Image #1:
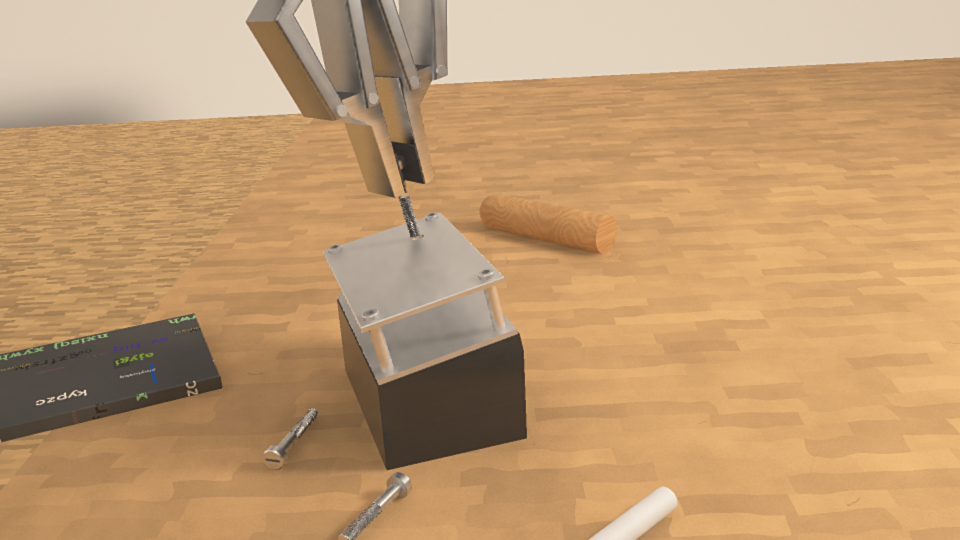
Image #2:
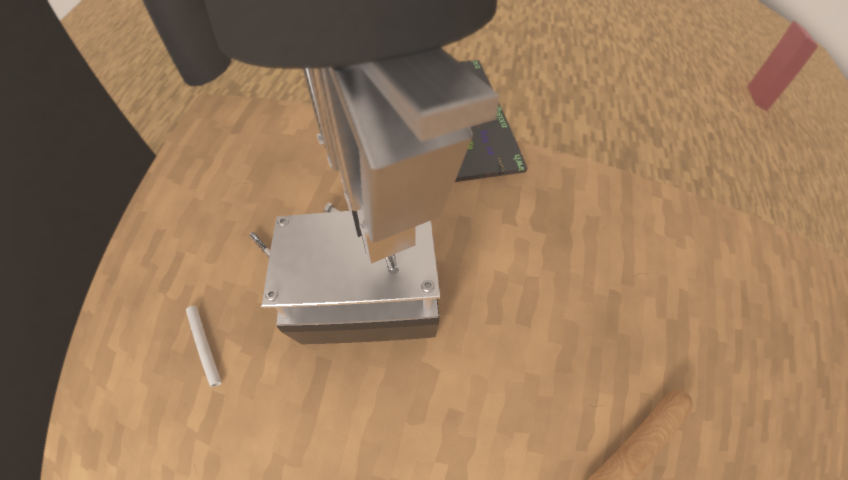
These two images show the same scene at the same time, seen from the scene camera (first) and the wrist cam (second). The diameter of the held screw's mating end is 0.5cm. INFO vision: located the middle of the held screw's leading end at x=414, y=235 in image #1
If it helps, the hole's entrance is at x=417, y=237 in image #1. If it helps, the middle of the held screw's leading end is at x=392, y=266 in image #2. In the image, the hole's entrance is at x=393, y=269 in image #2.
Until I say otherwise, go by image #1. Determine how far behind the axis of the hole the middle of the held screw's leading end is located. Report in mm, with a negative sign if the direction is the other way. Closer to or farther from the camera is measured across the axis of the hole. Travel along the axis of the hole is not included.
-1

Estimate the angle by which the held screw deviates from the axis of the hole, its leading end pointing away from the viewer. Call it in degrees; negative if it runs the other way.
3

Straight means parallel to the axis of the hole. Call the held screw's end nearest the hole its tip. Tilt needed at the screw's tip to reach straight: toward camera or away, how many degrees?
Toward, 3°
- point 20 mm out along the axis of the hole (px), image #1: x=406, y=196
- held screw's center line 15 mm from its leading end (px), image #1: x=406, y=205
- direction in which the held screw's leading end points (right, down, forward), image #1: [0.22, 0.87, 0.45]
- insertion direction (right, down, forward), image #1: [0.22, 0.88, 0.41]
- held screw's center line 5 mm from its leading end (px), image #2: x=390, y=260
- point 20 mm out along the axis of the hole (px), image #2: x=390, y=246
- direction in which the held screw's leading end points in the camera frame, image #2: [0.04, 0.59, 0.81]
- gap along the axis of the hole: 1 mm
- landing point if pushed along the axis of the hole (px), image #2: x=392, y=267
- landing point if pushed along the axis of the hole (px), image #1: x=415, y=238
